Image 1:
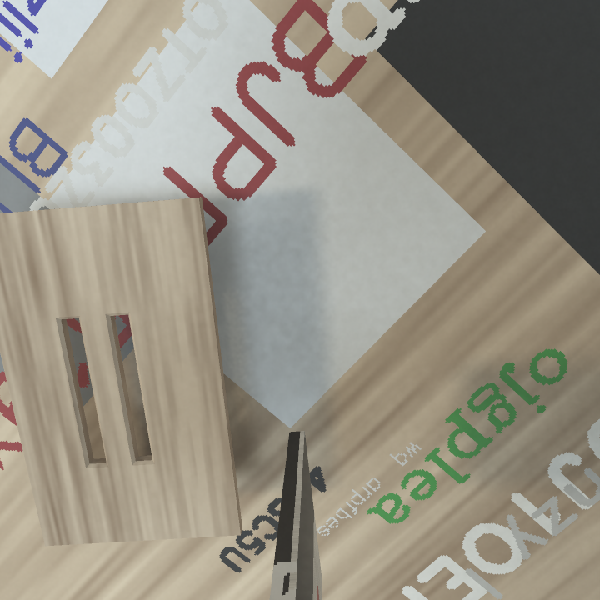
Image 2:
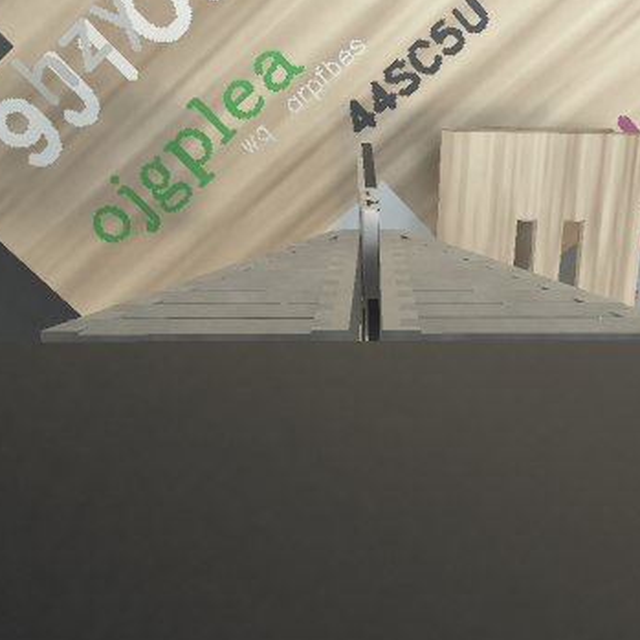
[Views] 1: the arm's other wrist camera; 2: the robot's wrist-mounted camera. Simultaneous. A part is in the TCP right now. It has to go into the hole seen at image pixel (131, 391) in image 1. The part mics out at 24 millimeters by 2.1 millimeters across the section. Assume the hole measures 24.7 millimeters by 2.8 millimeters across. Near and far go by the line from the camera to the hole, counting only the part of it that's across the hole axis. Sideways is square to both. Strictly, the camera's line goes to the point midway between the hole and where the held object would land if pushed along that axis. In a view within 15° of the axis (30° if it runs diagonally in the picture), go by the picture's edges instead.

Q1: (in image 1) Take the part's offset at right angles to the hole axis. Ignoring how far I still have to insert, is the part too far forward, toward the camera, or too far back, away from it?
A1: It's too far back.

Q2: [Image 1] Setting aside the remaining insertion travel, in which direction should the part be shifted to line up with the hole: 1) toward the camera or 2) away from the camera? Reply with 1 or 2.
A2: 1

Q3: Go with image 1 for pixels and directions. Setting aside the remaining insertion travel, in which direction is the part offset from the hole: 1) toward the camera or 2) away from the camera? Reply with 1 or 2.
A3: 2

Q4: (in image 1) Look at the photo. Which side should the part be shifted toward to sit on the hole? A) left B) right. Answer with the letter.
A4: A

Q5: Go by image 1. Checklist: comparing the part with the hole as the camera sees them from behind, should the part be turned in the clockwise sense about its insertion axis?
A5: Yes

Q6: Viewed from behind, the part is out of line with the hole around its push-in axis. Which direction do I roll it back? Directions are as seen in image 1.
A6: Clockwise
